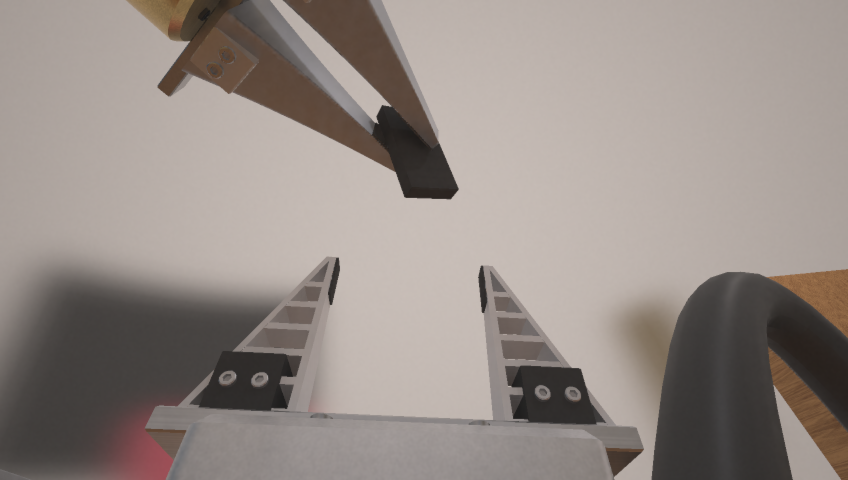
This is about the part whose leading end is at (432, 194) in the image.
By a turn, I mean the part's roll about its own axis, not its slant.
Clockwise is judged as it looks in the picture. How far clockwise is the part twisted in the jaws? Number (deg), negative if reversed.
-25
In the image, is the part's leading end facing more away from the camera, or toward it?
toward
